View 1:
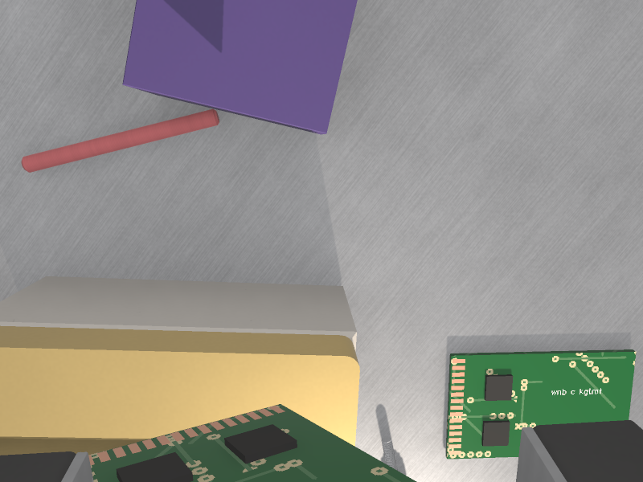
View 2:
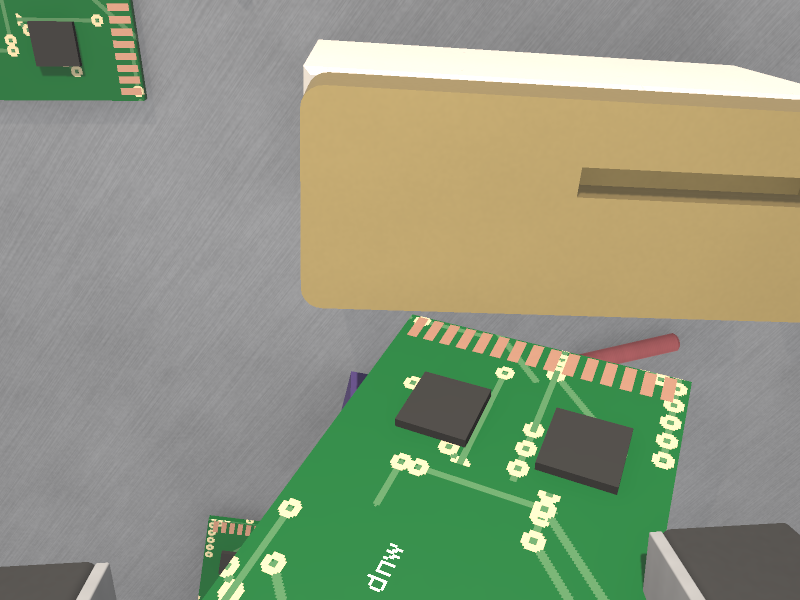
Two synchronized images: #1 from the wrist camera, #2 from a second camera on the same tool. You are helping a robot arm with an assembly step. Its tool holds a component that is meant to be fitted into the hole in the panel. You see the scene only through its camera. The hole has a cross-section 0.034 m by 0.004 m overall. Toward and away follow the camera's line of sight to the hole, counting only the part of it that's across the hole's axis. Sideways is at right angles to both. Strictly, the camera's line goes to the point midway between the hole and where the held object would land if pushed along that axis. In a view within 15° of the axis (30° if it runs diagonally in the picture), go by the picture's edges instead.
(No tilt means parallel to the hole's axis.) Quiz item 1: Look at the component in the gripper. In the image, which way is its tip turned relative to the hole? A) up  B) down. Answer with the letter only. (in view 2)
A

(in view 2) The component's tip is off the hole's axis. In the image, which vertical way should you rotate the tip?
Down

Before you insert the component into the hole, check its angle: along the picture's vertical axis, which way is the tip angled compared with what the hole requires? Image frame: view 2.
Up

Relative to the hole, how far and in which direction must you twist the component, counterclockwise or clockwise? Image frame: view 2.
Twist it 4° clockwise.

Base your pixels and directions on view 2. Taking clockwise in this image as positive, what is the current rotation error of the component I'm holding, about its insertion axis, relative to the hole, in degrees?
-4°

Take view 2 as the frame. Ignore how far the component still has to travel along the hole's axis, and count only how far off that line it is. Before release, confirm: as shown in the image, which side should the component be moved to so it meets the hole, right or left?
Right

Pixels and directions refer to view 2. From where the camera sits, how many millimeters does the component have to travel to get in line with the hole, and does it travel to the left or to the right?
25.2 mm, to the right

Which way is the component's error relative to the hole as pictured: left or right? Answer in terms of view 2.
Left

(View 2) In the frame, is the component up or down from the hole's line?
It's down from the line in the frame.

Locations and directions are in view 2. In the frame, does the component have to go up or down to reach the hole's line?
It has to go up in the frame.

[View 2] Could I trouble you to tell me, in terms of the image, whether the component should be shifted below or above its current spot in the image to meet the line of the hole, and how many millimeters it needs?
Above, 12.5 mm

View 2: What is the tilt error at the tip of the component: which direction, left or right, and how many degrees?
Right, 28°
